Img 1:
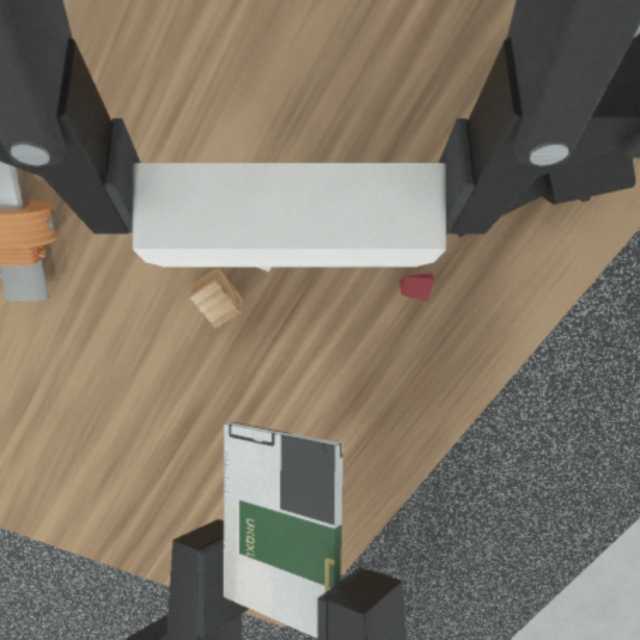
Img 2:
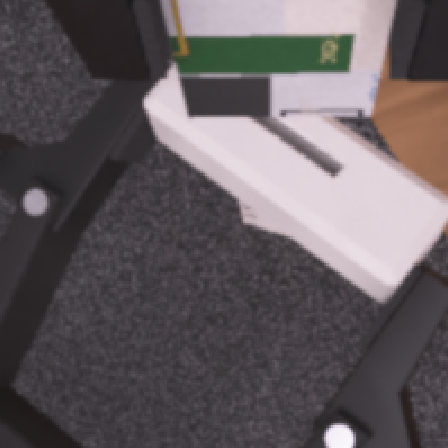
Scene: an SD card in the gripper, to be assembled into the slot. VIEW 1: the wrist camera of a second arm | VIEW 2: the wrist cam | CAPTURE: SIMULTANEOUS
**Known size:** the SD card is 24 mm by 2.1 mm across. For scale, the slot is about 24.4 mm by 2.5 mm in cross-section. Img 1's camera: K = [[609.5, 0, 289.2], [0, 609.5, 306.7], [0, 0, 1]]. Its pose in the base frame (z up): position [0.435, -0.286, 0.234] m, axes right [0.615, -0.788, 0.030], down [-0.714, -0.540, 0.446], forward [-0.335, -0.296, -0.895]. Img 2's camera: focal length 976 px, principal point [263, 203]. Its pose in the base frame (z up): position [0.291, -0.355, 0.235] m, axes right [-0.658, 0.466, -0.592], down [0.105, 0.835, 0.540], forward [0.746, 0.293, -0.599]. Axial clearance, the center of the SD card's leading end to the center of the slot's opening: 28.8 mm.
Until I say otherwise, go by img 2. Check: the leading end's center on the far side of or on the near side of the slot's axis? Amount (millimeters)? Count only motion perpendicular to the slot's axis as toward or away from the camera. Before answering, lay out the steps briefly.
Img 2: leading end at [279, 109], slot at [279, 128]
Img 1: leading end at [279, 432], slot at [313, 264]
Let g be the gap along the axis, d the offset away from img 2's camera, and s the offset to the right in img 2
s ≈ 0.2 mm
In img 2 it looks 2.4 mm out along the axis: 0.37 g + 0.93 d = 2.4
In img 1 it looks 28.4 mm out along the axis: 1.0 g + 0.04 d + 0.04 s = 28.4
Solving: g = 28.7 mm, d = -8.9 mm
=> 8.9 mm to the near side

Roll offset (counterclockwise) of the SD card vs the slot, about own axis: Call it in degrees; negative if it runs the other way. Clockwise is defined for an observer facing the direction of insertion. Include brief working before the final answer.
Across its leading end, its midline runs from [188, 110] to [370, 108]
Matched to the slot, that would run from [208, 59] to [353, 161]
So it's rolled about 38° counterclockwise
=> 38

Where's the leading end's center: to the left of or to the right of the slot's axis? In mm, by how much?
0.2 mm right

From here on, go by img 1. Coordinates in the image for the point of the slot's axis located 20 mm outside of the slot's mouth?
[313, 375]

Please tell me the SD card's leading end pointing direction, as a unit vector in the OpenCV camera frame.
[0.01, -1.00, -0.03]

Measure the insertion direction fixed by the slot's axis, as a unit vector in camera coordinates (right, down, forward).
[0.00, -1.00, -0.01]

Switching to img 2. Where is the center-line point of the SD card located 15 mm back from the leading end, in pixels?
[279, 58]

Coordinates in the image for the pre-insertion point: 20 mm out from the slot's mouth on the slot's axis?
[276, 76]

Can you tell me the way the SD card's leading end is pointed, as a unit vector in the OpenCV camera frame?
[0.02, 0.31, 0.95]

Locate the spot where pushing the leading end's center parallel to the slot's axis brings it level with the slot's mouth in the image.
[283, 179]

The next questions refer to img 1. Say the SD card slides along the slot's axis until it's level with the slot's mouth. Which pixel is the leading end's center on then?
[279, 262]

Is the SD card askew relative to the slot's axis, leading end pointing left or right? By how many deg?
0°
